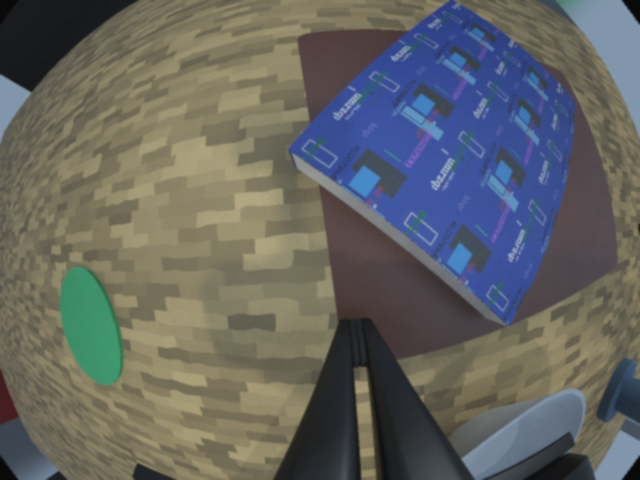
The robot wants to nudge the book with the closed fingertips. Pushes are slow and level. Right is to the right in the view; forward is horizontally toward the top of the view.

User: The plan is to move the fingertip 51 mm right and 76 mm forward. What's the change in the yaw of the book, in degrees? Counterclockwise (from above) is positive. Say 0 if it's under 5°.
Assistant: 0

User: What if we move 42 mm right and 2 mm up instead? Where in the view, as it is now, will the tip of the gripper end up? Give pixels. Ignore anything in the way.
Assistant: [444, 316]

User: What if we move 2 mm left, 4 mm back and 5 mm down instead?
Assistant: [350, 326]
